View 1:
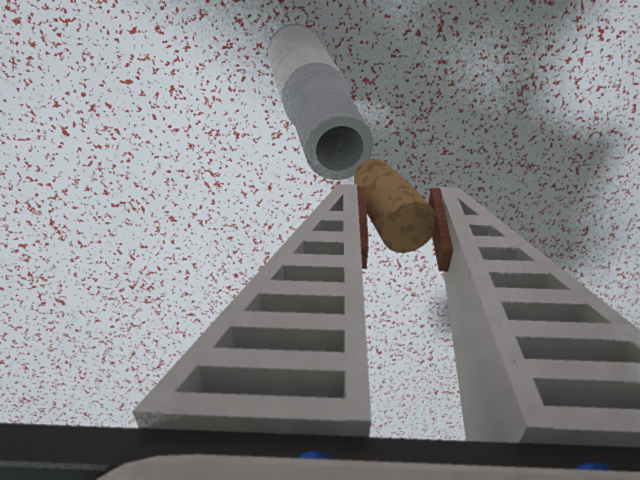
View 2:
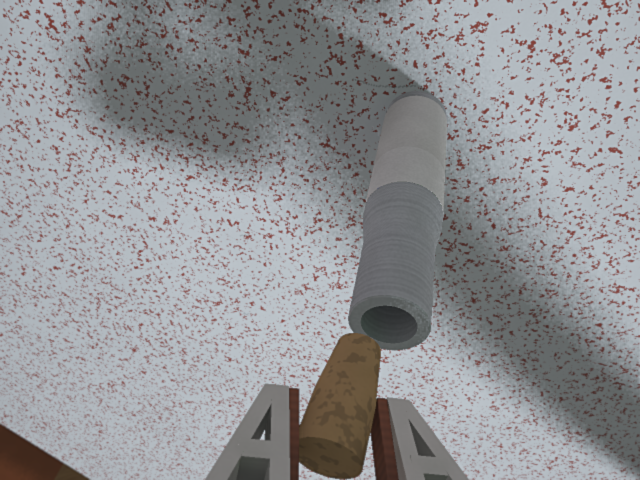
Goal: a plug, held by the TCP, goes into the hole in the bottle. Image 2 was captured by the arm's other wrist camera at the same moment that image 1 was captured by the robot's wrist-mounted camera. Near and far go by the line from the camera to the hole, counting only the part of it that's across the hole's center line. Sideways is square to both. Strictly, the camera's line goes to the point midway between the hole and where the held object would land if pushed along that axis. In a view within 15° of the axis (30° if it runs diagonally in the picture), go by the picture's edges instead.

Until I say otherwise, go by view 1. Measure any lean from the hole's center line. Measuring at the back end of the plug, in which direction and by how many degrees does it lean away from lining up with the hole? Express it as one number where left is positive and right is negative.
-4.5°
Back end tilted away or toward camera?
away
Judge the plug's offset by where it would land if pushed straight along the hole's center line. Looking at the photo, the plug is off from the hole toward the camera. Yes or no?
No
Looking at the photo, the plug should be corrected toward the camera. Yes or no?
Yes
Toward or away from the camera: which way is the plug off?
Away from the camera
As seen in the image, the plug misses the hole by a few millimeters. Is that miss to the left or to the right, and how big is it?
To the right, 4.4 mm
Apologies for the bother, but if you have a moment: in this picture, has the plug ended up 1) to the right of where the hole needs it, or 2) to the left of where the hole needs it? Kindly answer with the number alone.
1
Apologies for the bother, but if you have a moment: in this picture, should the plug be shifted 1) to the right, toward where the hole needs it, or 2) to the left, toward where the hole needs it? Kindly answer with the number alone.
2
